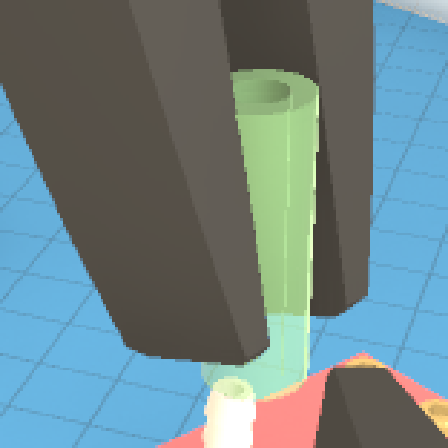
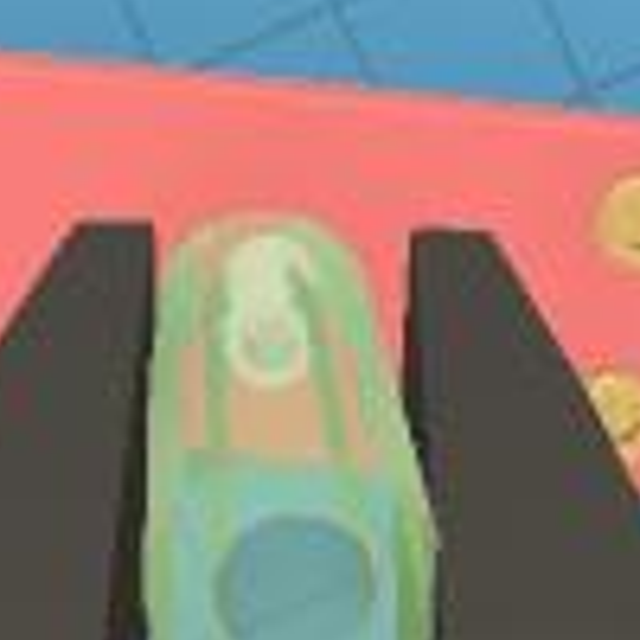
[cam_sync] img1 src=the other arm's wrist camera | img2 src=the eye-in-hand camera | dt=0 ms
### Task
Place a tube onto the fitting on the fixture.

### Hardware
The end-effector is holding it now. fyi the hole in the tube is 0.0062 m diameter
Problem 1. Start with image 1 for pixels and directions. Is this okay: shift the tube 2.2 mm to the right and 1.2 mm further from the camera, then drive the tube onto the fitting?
Not yet. That move goes the wrong way. Swing the tube's tail end 4° to the right, pivoting on its leading end. Move the tube 2.2 mm to the left and 1.2 mm further from the camera. Then guide it straight on.
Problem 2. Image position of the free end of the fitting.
(232, 388)
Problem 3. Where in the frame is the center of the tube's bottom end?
(254, 373)
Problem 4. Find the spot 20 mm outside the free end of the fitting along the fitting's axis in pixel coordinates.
(248, 229)
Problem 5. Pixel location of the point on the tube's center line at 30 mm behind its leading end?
(258, 119)
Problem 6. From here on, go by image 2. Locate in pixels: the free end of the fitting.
(270, 346)
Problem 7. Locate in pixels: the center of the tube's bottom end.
(261, 316)
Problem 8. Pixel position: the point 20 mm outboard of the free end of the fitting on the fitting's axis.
(267, 468)
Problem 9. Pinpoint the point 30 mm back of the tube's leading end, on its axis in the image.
(291, 557)
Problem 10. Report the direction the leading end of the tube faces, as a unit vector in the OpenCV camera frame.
[-0.04, -0.32, 0.95]
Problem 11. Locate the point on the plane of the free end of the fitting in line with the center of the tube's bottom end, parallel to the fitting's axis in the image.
(262, 301)
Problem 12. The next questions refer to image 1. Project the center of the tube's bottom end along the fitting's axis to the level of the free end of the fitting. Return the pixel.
(252, 396)
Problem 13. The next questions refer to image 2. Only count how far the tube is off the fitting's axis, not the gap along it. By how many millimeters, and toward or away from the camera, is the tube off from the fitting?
2.5 mm toward the camera.
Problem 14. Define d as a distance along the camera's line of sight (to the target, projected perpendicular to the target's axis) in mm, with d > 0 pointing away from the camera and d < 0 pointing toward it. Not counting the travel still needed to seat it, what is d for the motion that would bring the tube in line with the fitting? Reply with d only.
2.5
